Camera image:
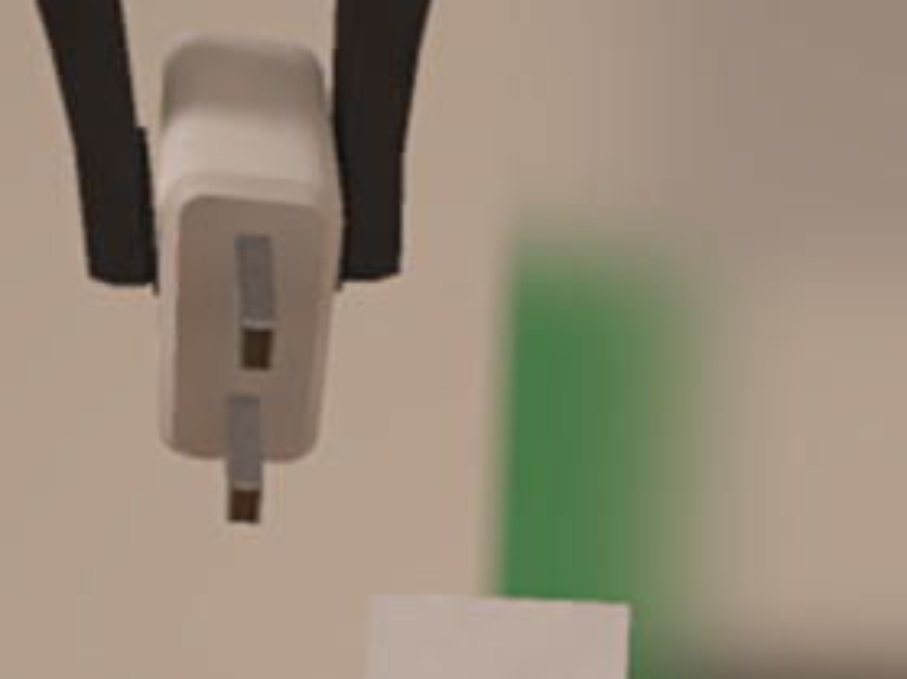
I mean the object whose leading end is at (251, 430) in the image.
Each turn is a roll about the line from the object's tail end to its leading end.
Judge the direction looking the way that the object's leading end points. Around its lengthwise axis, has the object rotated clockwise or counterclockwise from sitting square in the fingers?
counterclockwise
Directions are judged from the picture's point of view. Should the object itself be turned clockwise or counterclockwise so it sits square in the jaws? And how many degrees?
counterclockwise, 5 degrees
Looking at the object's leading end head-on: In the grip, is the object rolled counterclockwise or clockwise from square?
clockwise
